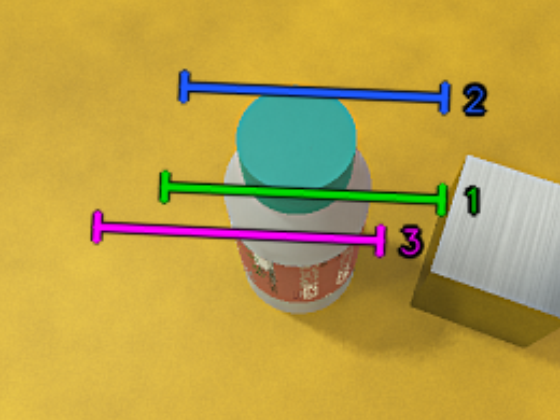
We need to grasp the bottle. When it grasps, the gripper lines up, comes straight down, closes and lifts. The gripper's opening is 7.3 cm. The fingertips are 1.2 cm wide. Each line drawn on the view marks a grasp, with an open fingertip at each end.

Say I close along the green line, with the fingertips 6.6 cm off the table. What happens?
It's held firmly, and lifts cleanly.
